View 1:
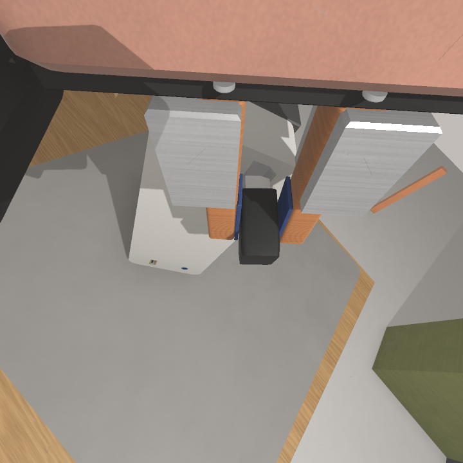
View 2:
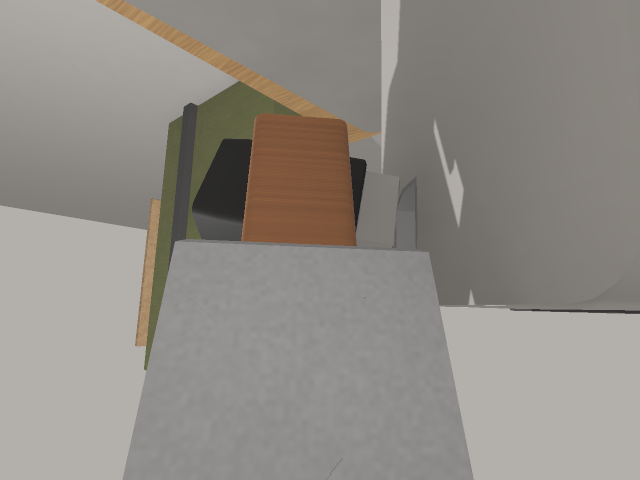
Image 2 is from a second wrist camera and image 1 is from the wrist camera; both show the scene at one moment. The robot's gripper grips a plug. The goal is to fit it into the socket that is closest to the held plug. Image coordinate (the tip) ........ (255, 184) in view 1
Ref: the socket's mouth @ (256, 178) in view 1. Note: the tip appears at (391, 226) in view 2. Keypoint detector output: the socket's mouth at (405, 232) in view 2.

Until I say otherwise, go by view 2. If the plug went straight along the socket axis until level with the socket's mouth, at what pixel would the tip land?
(405, 226)
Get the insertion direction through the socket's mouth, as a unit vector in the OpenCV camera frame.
[0.99, 0.04, 0.10]
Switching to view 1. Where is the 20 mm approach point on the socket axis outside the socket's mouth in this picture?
(256, 207)
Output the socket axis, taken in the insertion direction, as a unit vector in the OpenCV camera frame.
[0.05, -0.86, 0.50]
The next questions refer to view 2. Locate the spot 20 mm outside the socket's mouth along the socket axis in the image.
(322, 228)
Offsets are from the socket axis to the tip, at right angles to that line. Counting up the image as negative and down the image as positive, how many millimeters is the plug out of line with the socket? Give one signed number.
-1.3 mm
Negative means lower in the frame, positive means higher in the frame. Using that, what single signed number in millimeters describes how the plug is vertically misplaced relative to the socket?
+1.3 mm
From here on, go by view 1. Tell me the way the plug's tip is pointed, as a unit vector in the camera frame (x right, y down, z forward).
[0.01, -0.95, 0.31]
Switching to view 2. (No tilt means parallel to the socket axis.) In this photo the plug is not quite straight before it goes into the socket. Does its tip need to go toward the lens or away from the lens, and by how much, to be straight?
Away from the lens, 9°
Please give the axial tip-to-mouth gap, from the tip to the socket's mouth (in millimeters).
3.4 mm
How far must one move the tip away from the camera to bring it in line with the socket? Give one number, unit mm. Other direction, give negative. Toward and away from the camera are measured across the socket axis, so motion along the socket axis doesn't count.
-0.3
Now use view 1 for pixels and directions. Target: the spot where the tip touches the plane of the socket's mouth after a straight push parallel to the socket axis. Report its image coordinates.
(255, 180)
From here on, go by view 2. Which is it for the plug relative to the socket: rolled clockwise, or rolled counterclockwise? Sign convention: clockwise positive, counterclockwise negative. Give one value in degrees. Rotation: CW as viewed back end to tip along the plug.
-23
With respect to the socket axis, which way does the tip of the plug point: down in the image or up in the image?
Down
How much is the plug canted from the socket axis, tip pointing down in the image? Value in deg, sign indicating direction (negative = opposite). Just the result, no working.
8
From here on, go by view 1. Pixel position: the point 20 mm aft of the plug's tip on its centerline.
(256, 217)
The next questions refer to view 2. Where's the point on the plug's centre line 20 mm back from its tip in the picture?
(309, 210)
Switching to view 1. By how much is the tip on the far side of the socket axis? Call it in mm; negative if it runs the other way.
1.1
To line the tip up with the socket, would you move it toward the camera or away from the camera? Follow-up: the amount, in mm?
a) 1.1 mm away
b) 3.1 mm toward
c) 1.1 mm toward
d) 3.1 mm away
c
